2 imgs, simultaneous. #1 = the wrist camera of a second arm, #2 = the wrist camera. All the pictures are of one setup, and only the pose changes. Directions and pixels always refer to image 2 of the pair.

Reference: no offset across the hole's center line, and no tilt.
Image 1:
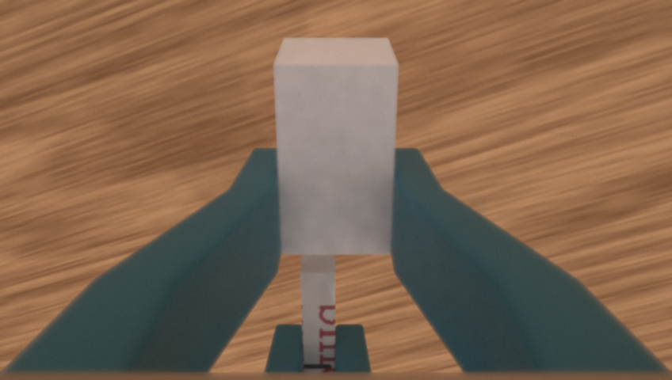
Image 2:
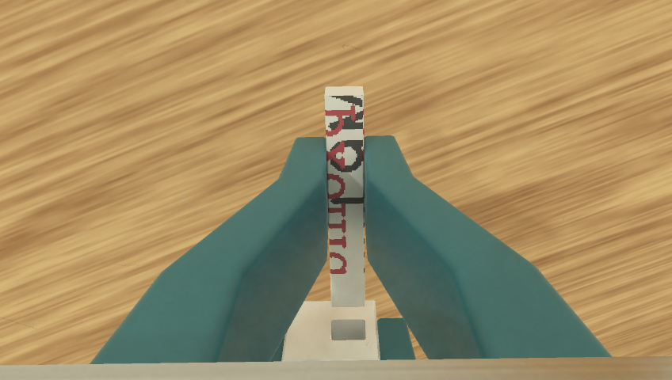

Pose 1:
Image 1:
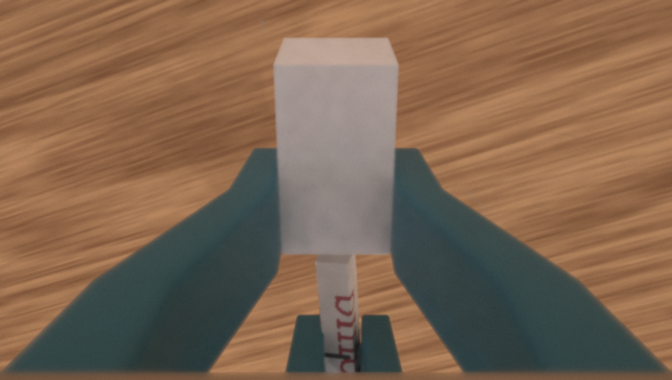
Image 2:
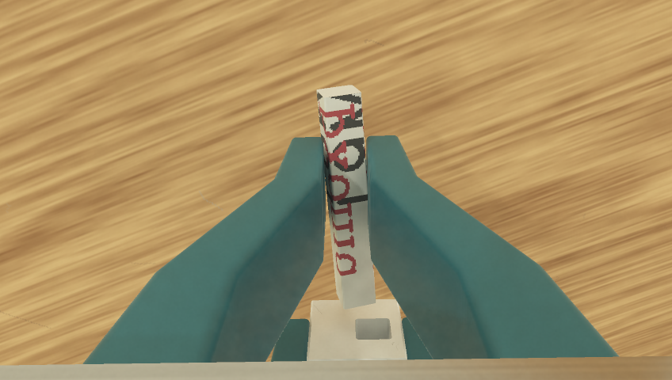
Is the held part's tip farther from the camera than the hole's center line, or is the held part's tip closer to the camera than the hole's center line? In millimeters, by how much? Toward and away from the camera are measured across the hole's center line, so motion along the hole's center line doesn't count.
farther, 2.1 mm
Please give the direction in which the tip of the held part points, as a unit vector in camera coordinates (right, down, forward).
[0.09, 0.92, 0.38]

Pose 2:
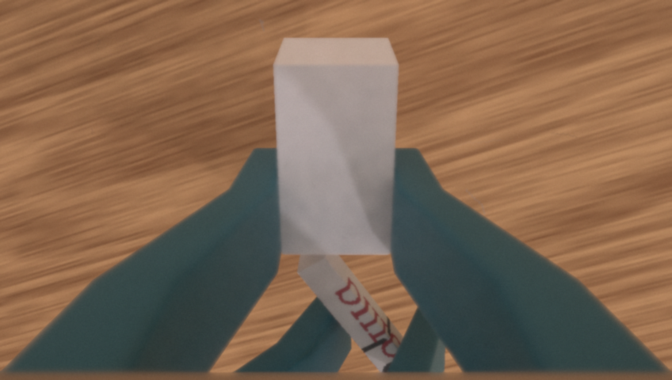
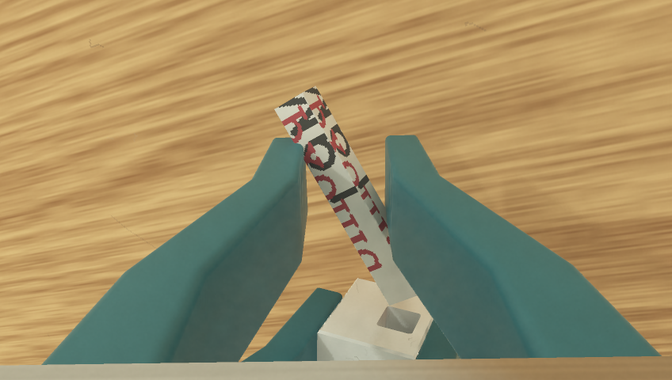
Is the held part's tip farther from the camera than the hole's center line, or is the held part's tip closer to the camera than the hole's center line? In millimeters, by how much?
farther, 0.3 mm
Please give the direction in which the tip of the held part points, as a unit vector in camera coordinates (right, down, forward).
[0.50, 0.86, 0.14]

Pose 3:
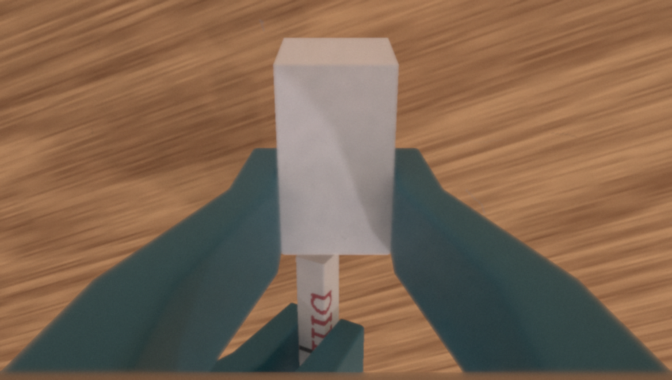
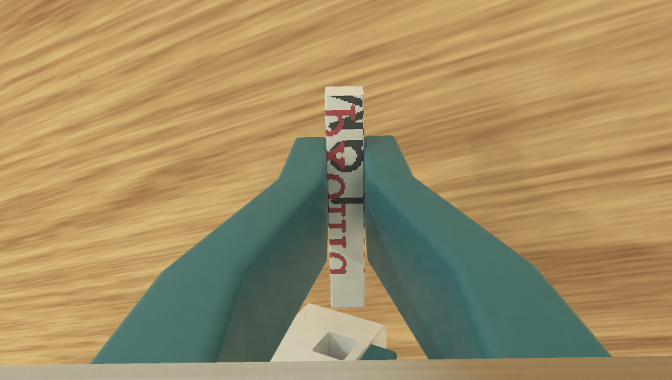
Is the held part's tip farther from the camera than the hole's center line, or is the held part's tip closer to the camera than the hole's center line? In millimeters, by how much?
farther, 6.2 mm
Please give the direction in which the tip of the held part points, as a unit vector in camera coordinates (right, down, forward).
[0.02, 0.92, 0.39]

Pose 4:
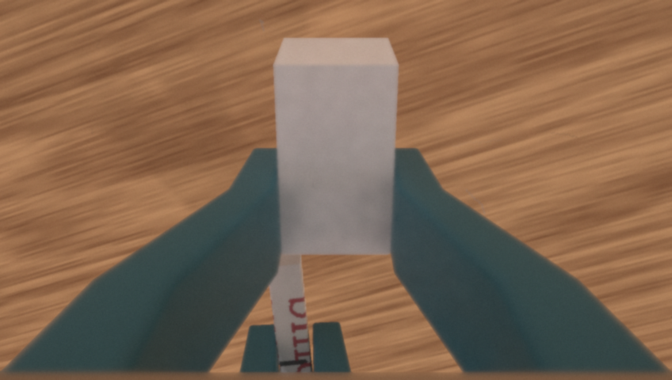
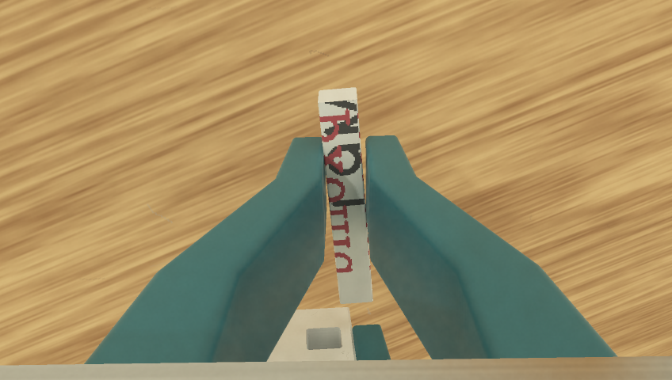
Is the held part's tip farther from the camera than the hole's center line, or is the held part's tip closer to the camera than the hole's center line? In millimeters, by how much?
farther, 5.1 mm
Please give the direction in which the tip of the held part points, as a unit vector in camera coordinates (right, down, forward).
[0.09, 0.88, 0.46]

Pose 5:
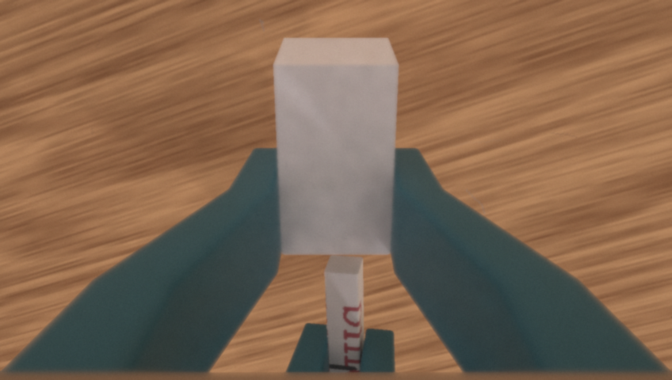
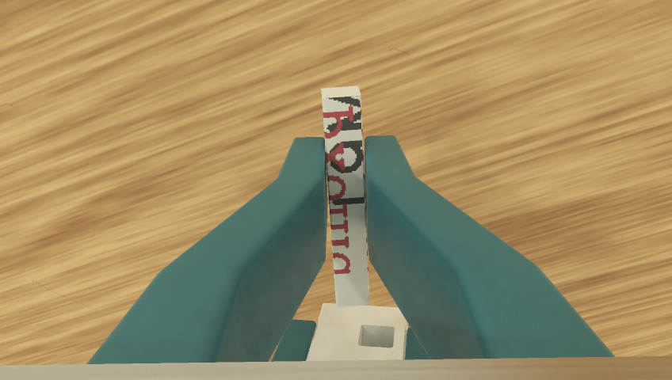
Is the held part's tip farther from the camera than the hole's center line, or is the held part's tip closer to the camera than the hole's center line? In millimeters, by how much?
farther, 2.1 mm
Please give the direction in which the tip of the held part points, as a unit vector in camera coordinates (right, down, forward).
[0.06, 0.91, 0.41]
